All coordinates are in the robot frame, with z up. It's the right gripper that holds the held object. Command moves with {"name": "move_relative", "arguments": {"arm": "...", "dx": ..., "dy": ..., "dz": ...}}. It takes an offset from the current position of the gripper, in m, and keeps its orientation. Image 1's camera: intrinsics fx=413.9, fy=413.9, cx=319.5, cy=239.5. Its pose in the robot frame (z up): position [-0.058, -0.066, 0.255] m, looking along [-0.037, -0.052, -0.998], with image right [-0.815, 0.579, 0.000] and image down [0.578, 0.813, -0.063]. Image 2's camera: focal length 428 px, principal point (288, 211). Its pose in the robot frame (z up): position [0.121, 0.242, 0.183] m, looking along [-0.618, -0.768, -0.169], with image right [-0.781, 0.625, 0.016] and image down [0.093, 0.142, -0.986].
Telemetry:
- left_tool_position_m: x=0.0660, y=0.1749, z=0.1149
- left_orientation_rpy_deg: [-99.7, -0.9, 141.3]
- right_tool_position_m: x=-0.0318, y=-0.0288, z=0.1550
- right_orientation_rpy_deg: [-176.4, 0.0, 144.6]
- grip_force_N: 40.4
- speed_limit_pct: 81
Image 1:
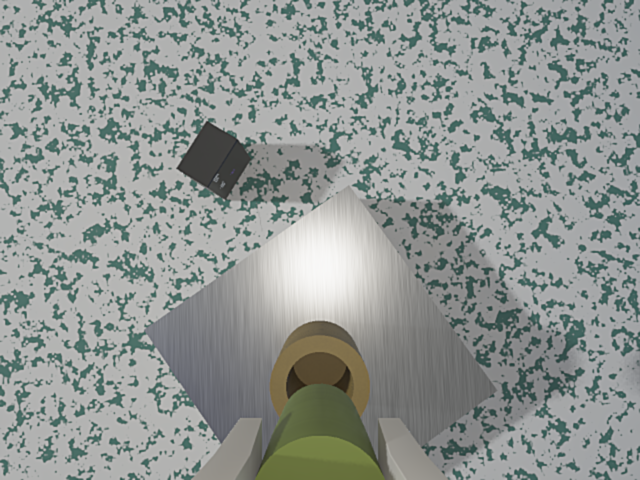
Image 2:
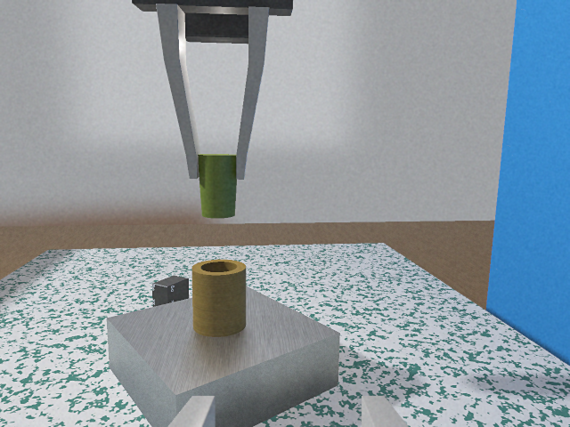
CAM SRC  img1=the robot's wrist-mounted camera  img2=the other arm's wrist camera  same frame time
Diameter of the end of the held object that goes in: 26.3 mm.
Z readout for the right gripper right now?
0.1550

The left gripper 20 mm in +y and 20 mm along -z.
{"name": "move_relative", "arguments": {"arm": "left", "dx": 0.0000, "dy": 0.0200, "dz": -0.0200}}
